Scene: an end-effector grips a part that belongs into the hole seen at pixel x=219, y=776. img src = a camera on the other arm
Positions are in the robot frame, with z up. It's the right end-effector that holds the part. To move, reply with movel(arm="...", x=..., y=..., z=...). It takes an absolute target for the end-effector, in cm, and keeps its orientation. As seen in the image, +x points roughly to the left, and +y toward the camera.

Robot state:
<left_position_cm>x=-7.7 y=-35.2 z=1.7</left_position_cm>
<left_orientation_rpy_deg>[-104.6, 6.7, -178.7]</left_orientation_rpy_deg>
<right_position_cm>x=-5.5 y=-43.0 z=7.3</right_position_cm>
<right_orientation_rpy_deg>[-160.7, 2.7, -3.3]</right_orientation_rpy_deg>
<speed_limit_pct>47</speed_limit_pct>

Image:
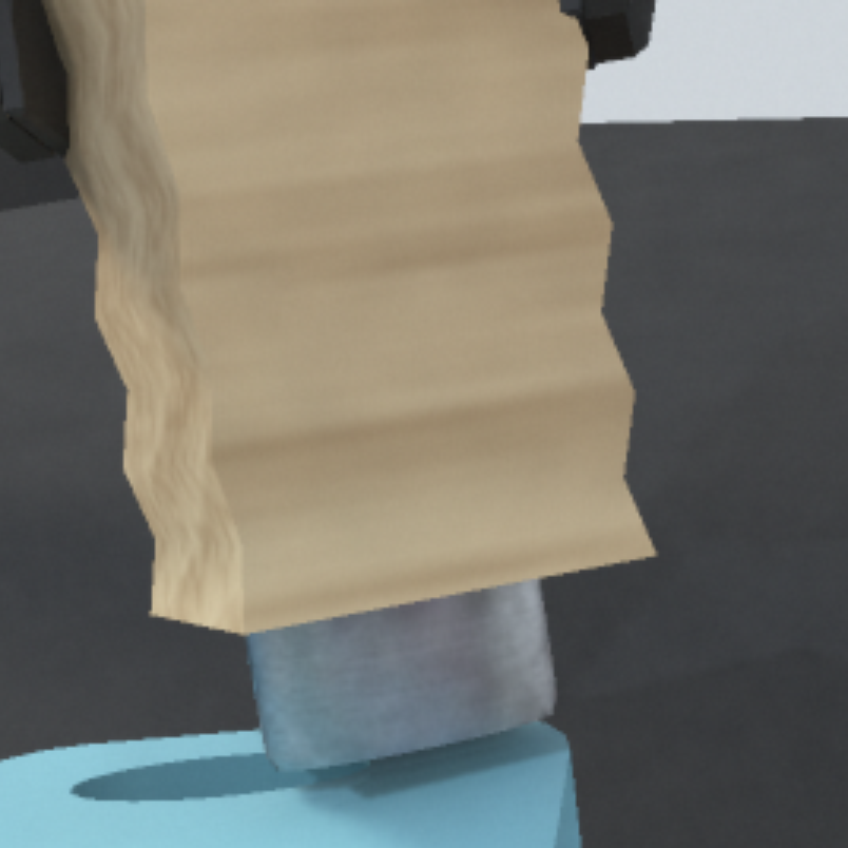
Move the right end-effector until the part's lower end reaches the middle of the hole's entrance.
movel(arm="right", x=-3.9, y=-43.1, z=7.1)
